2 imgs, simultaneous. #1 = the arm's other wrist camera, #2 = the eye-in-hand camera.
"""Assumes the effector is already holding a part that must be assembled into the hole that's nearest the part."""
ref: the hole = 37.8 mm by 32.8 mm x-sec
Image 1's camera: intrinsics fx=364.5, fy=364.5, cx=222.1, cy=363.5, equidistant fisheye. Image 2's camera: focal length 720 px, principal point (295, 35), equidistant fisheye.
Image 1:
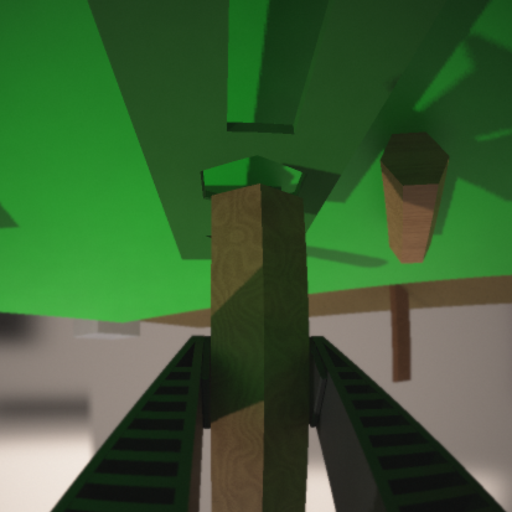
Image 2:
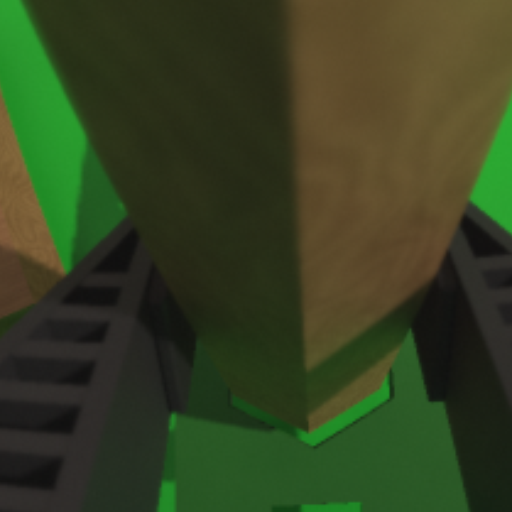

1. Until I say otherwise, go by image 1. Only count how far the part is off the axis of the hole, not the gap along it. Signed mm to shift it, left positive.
0.9 mm
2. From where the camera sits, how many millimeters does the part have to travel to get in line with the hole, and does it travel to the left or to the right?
0.9 mm, to the left
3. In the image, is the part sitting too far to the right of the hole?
Yes
